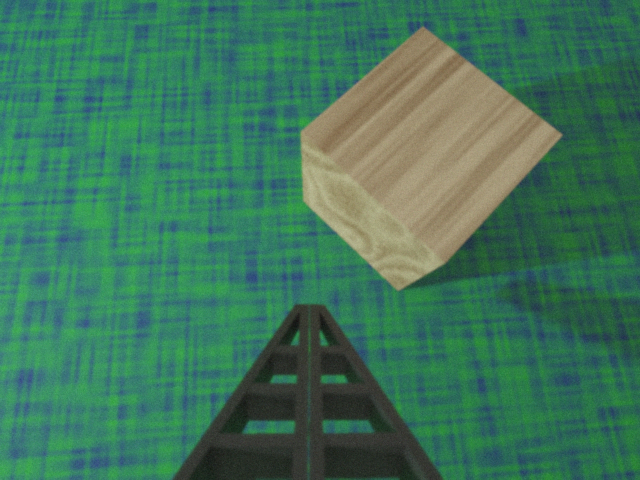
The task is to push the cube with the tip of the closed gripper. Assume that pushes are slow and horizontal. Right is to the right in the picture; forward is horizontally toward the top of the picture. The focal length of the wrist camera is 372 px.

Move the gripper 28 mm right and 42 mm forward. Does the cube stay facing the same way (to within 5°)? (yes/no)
yes

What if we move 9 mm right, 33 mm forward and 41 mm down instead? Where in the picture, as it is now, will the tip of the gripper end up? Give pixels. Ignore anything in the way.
(330, 242)

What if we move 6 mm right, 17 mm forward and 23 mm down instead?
(325, 271)

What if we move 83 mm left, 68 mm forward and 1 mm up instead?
(69, 109)

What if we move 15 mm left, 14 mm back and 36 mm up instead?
(235, 369)

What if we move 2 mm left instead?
(303, 312)

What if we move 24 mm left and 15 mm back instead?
(227, 362)

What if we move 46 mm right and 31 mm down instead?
(427, 318)
